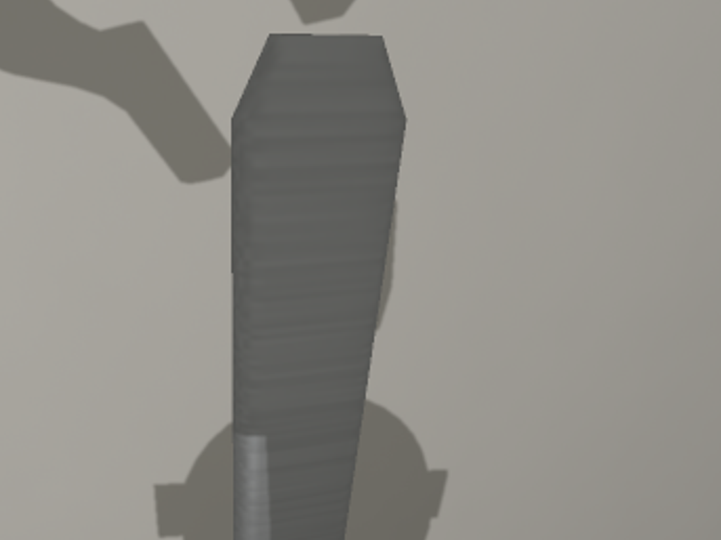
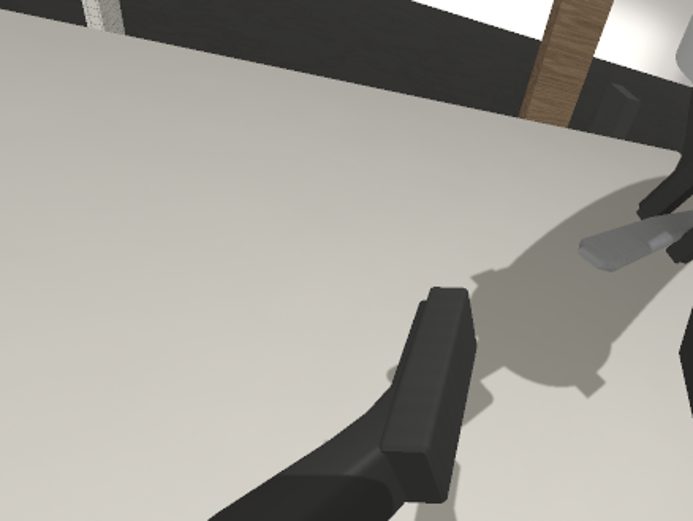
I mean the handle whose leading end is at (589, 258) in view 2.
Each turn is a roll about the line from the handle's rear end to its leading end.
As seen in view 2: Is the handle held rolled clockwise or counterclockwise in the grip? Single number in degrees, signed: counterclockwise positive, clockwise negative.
19
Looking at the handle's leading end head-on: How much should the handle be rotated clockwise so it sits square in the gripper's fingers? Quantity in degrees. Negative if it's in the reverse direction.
19
